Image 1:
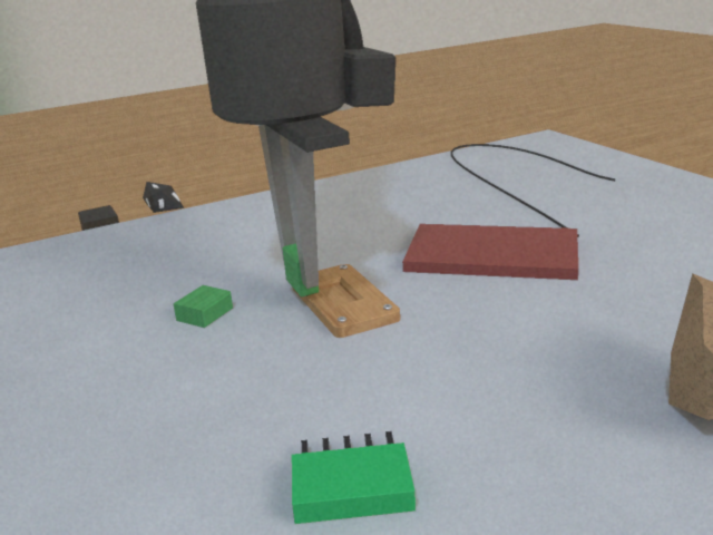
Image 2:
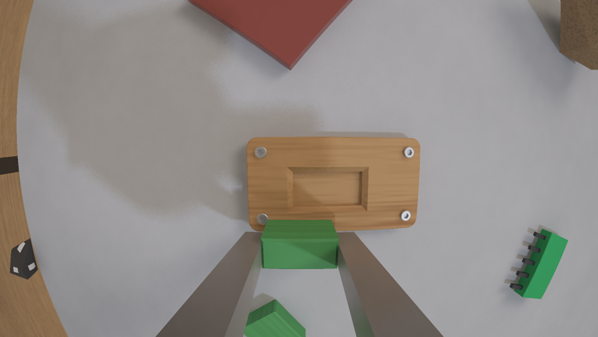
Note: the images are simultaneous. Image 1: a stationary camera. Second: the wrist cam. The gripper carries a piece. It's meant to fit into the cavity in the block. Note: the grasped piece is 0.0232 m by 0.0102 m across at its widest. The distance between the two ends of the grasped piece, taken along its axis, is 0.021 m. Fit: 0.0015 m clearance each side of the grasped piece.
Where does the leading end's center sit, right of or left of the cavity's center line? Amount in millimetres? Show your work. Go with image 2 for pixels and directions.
Leading end at (299, 232), cavity at (328, 190)
Gap along the axis ≈ 1.8 mm
Pushed straight in, it lands at (299, 230)
Its miss has a component of 36.1 px left
Scale that way ≈ 2.69 px/mm
Offset = 36.1 / 2.69 = 13.4 mm
So: 13.4 mm left
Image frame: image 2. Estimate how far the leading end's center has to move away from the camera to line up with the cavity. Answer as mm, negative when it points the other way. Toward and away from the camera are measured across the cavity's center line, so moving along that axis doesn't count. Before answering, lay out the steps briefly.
Image 2: leading end at (299, 232), cavity at (328, 190)
Image 1: leading end at (302, 287), cavity at (337, 291)
Let g be the gap along the axis, d the offset away from image 2's camera, and s the offset to the right in image 2
s ≈ -13.4 mm
In image 2 it looks 8.4 mm out along the axis: 0.22 g + 0.92 d + 0.31 s = 8.4
In image 1 it looks 3.6 mm out along the axis: 0.9 g - 0.23 d - 0.38 s = 3.6
Solving: g = 1.7 mm, d = 13.2 mm
So: -13.2
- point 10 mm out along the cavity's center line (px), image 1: (336, 273)
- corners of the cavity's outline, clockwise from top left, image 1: (316, 284), (339, 278), (359, 297), (335, 304)
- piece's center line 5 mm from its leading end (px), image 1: (301, 278)
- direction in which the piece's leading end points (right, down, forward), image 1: [0.06, 0.91, 0.42]
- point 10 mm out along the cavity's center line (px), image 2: (331, 195)
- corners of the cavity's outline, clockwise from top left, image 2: (292, 172), (363, 172), (362, 206), (292, 207)
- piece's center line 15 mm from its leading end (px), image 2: (299, 248)
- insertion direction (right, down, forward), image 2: [-0.01, -0.10, 0.99]
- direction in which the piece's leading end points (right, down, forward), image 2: [-0.01, -0.10, 0.99]
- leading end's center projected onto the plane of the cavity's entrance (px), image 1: (302, 290)
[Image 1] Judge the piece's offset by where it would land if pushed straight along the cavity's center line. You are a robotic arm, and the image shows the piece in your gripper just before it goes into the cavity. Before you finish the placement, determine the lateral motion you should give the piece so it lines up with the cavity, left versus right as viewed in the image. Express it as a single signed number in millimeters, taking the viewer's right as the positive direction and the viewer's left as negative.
+18.2 mm
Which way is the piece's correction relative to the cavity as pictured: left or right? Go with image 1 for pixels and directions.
Right
